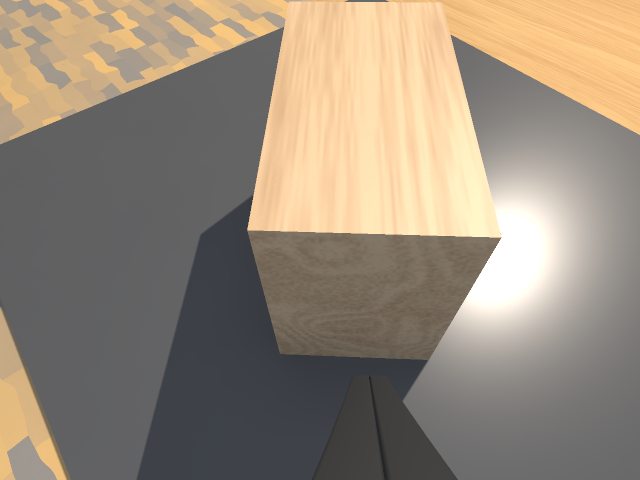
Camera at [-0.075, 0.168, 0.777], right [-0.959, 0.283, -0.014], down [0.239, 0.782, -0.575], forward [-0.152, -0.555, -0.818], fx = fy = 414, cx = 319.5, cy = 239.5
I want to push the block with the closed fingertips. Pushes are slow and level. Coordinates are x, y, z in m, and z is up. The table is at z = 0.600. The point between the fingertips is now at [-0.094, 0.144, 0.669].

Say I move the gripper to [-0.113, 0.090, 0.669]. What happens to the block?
It slides along with almost no turn.

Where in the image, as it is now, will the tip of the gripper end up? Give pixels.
[367, 215]

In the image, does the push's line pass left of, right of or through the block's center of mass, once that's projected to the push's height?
Through it
